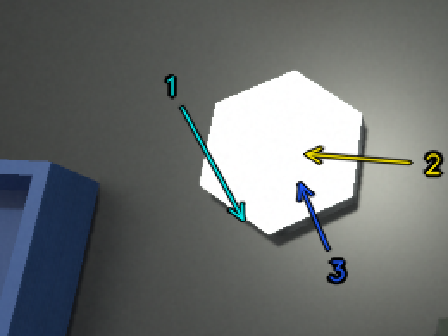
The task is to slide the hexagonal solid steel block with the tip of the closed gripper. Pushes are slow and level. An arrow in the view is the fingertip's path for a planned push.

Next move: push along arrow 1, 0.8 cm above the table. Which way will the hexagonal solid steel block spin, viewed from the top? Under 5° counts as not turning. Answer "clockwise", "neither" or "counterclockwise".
counterclockwise
